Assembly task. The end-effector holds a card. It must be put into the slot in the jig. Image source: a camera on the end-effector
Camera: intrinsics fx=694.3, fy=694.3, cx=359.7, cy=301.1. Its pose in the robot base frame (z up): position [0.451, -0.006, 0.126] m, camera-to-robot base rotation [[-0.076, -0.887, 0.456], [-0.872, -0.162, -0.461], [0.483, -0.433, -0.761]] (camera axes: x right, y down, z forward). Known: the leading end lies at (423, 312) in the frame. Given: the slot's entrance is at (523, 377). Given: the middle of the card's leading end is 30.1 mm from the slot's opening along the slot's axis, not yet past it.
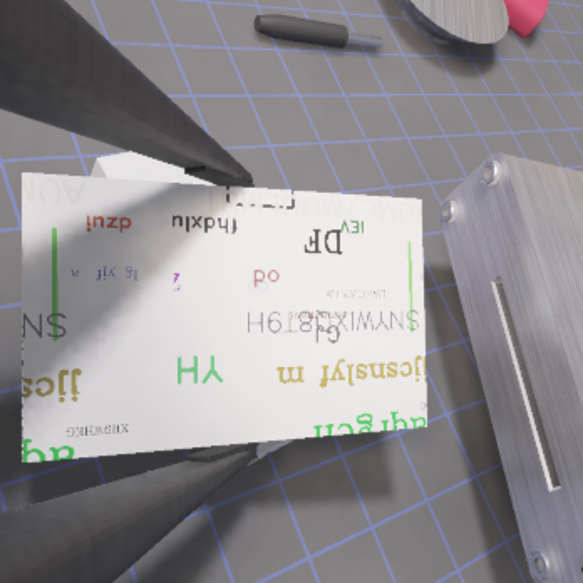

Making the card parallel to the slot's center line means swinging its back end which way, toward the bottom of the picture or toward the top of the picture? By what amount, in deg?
4 deg up
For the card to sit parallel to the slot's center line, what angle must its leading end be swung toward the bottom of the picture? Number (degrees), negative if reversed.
4
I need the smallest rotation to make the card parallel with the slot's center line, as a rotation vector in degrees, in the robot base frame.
[7, 1, -1]
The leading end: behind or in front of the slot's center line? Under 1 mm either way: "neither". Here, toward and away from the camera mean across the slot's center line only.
behind
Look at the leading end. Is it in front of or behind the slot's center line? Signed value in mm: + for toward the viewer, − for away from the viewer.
-2.7
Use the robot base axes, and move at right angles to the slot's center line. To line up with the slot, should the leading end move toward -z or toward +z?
-z
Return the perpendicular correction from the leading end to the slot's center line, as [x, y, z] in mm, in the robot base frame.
[-14.7, -1.6, -3.7]
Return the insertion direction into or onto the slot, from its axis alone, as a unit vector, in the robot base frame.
[0.11, -0.99, 0.00]
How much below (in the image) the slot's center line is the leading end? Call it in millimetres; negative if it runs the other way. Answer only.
-15.0
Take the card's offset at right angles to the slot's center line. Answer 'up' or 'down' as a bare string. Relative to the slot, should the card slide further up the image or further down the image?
down
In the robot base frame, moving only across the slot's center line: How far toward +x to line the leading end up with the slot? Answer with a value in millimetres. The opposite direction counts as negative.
-14.7
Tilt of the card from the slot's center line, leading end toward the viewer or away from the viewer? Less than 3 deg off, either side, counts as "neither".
toward
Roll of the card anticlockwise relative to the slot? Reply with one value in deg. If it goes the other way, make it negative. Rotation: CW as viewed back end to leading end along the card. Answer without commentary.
-23
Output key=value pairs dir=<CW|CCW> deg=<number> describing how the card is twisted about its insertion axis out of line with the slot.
dir=CW deg=23
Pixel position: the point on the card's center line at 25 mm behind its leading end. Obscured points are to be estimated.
(326, 313)
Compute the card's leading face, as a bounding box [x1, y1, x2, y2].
[420, 205, 427, 420]
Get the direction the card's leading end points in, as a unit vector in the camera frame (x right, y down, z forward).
[0.91, 0.00, 0.42]
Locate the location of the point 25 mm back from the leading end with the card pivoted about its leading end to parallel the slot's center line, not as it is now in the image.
(331, 305)
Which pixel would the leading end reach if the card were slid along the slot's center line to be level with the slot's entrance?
(517, 318)
